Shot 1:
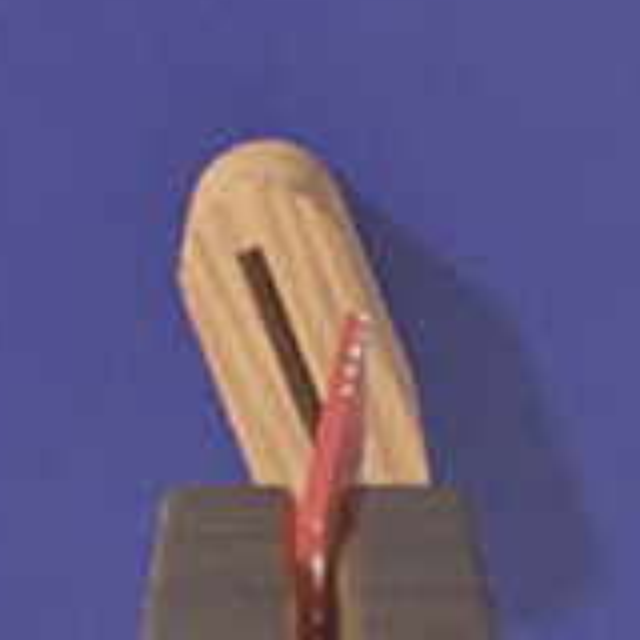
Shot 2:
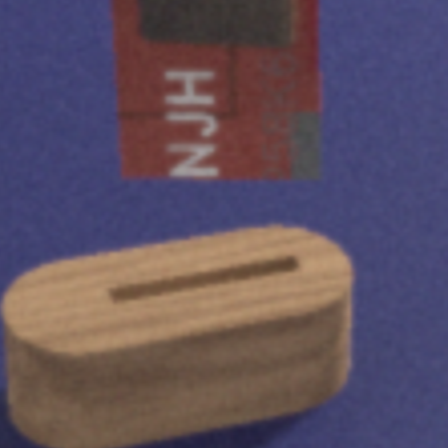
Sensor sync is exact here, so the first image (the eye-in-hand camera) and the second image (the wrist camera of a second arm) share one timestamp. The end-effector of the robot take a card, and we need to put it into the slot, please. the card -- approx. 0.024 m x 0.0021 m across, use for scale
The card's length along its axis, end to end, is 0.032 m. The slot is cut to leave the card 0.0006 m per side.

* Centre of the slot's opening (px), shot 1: (286,348)
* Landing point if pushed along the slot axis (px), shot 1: (348,326)
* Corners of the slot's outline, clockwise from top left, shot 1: (235,253), (260,243), (338,443), (312,453)
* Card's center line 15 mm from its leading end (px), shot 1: (337,525)
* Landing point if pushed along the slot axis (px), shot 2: (221,313)
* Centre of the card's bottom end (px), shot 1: (356,427)
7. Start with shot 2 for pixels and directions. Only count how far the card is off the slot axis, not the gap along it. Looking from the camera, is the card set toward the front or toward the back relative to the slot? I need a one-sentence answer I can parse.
It is set toward the front.
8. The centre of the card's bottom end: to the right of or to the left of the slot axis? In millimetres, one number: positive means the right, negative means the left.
2.1
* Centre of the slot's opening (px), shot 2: (205,279)
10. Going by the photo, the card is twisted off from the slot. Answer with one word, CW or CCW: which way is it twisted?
CW
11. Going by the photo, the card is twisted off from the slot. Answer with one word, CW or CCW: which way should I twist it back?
CCW
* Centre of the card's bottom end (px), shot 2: (222,176)
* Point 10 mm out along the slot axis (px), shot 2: (205,216)
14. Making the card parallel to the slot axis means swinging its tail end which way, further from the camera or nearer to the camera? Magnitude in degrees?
9° nearer
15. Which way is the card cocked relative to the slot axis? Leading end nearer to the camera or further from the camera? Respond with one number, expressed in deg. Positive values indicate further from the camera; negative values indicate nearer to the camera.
-9
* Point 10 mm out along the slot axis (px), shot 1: (286,393)
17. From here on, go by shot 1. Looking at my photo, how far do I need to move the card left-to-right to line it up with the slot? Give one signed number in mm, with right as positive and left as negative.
-7.3 mm
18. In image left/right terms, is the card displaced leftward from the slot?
No
